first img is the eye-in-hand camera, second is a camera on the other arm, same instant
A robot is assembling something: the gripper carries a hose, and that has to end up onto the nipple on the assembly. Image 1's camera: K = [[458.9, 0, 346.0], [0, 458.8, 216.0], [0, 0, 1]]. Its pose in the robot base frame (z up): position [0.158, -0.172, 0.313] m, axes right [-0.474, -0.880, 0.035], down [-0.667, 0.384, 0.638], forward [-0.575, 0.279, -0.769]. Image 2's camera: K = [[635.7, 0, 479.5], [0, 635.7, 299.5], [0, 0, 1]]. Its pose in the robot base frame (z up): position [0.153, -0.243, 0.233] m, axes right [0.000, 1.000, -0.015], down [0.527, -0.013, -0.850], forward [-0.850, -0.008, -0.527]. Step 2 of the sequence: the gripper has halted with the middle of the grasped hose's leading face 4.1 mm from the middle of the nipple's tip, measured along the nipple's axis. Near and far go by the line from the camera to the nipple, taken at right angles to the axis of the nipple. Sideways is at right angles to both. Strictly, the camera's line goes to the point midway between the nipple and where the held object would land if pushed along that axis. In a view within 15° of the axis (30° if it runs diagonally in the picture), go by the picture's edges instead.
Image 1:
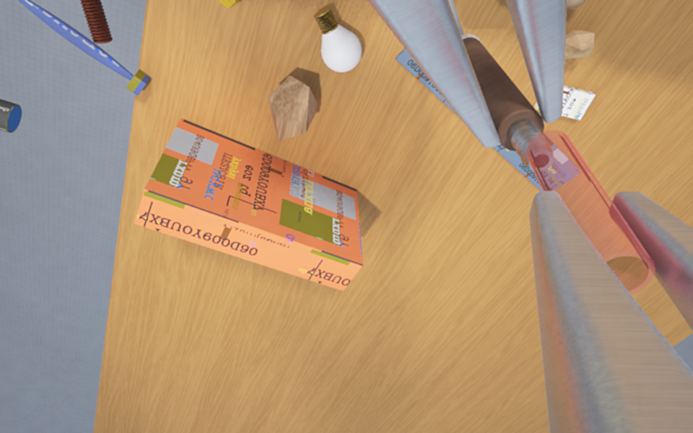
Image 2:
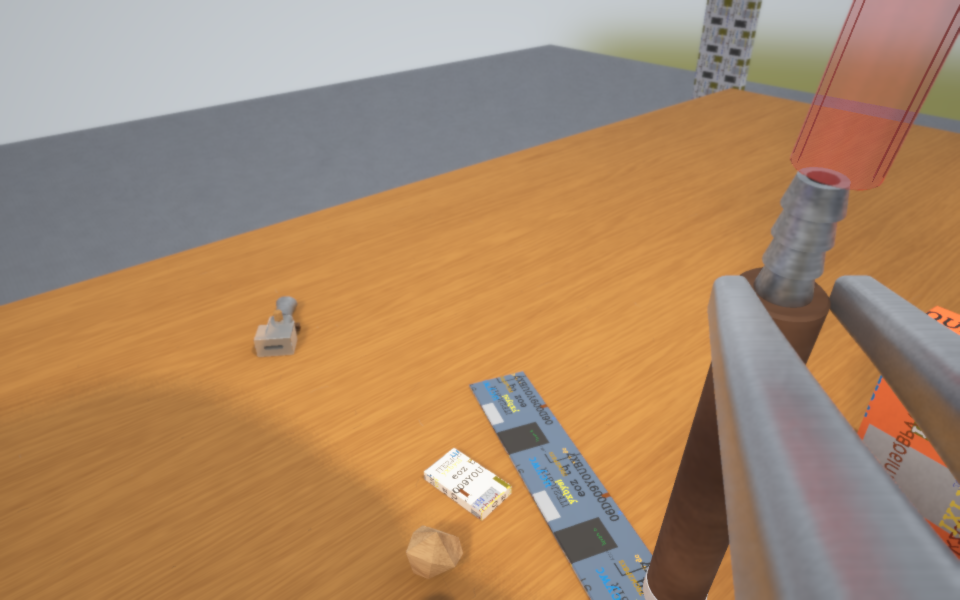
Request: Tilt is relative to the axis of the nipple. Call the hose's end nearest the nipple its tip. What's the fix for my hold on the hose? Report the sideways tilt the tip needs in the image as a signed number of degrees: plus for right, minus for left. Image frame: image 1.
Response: -3°

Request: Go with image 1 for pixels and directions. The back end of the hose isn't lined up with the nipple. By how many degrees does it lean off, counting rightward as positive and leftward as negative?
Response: -3°

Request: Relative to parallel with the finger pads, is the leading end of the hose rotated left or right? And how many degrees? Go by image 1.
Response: 4° right

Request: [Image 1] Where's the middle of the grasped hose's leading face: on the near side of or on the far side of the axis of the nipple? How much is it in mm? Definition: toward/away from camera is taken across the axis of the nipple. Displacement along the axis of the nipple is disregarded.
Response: 5.0 mm to the near side

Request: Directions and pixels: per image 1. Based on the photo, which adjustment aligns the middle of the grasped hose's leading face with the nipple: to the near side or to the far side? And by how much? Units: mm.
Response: 5.0 mm to the far side
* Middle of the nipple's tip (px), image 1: (541, 161)
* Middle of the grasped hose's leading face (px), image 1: (548, 149)
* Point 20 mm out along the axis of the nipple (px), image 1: (565, 196)
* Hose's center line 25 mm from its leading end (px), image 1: (575, 196)
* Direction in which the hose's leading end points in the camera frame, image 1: [0.09, -0.58, 0.81]
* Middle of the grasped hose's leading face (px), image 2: (834, 169)
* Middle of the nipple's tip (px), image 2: (823, 177)
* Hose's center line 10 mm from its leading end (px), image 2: (867, 99)
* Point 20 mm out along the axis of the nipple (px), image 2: (874, 38)
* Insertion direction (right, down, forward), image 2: [0.00, 0.79, 0.61]
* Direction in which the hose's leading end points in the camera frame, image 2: [-0.06, 0.78, 0.63]
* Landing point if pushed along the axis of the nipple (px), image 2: (825, 196)
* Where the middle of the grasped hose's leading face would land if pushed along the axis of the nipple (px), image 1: (543, 142)
